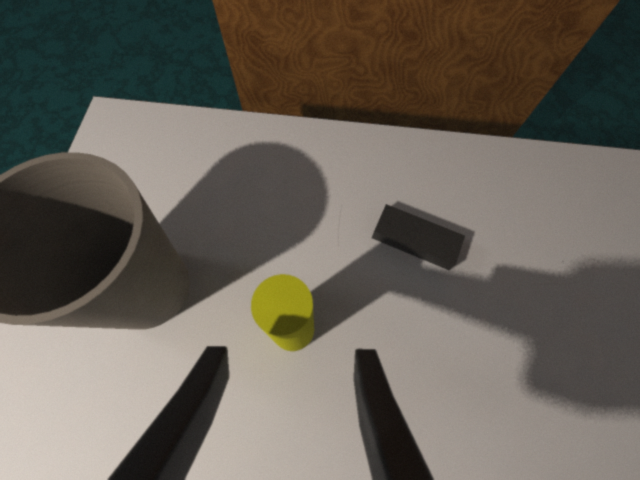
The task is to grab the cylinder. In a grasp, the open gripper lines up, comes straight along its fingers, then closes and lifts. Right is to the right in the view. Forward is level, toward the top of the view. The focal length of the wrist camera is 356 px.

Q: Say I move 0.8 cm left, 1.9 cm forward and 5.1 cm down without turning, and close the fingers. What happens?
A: It's held firmly, and lifts cleanly.

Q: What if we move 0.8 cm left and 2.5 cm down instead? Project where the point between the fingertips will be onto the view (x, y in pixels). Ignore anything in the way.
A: (276, 367)

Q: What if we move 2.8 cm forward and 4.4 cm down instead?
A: (298, 312)

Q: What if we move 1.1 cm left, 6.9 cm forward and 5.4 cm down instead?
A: (283, 244)

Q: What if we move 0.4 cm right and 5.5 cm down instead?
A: (306, 369)
